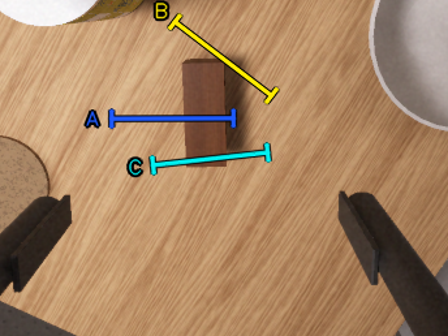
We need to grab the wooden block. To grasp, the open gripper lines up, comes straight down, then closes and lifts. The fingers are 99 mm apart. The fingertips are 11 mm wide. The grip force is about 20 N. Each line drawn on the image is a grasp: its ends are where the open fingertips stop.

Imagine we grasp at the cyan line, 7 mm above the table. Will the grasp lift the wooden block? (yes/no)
yes
